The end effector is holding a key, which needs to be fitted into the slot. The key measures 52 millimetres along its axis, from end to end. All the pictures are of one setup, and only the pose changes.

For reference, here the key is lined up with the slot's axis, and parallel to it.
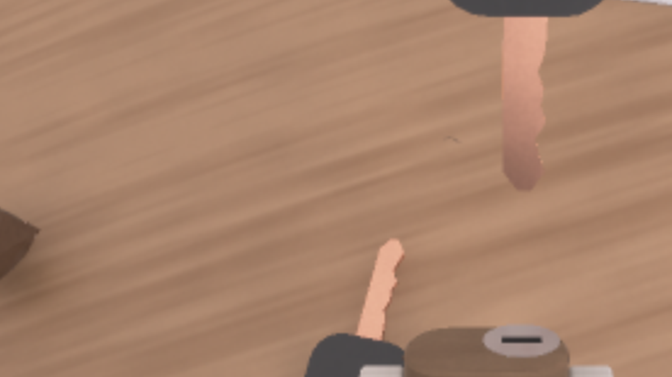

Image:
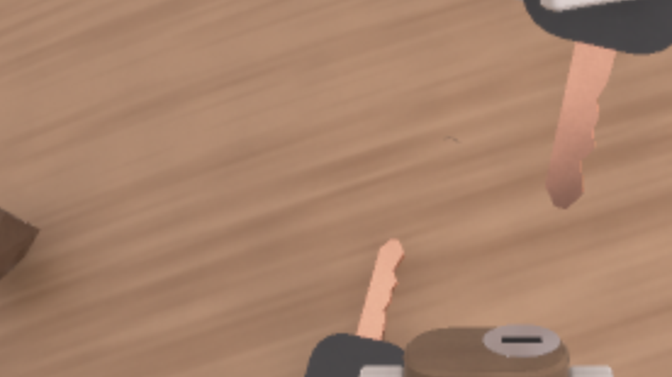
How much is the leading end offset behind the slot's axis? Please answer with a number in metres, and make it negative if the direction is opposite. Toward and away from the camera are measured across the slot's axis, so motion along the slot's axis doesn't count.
0.0067
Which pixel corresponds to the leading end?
(560, 206)
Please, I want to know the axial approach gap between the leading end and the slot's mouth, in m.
0.0204 m
